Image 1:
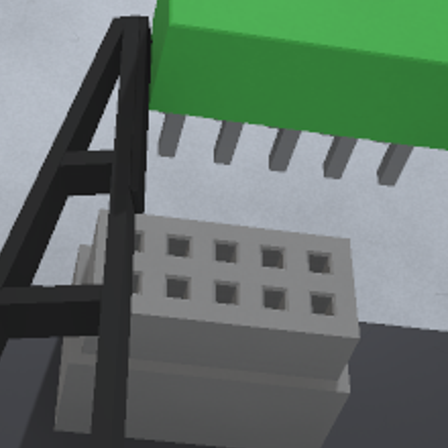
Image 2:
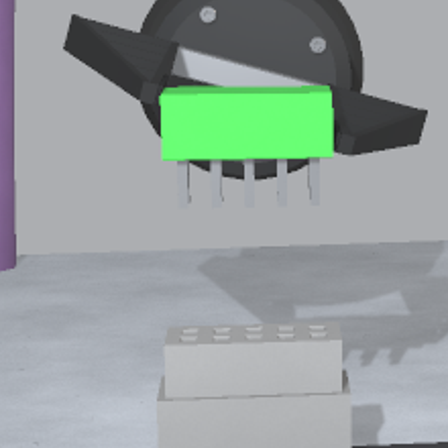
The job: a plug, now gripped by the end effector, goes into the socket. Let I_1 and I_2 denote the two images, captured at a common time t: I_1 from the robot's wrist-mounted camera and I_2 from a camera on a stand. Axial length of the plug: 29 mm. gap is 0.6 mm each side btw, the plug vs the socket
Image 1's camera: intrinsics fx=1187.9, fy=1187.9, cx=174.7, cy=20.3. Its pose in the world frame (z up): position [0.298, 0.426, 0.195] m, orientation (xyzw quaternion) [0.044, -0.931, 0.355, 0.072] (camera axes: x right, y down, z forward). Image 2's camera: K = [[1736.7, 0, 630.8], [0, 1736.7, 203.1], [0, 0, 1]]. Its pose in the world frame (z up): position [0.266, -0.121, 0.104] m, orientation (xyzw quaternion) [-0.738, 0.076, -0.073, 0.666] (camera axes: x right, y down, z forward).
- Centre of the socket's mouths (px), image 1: [226, 271]
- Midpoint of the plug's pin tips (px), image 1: [275, 143]
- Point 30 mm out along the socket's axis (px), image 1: [267, 156]
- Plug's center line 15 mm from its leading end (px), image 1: [301, 73]
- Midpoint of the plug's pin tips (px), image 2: [249, 203]
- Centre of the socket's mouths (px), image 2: [254, 333]
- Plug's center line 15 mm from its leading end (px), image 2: [248, 144]
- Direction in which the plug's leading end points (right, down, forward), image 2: [-0.01, 0.98, 0.17]
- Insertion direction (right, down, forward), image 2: [-0.02, 0.98, 0.17]
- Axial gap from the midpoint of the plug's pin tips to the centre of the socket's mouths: 33.5 mm
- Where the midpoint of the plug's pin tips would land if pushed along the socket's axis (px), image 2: [252, 333]
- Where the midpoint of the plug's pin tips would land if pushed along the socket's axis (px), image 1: [229, 273]

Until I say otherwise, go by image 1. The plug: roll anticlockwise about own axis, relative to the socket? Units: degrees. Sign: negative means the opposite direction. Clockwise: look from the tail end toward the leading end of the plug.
0.0

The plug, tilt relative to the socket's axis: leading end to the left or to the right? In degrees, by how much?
0.4 deg left

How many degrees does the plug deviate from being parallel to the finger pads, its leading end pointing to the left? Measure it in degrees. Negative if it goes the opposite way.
+16.0

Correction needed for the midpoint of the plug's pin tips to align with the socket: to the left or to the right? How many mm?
0.5 mm left
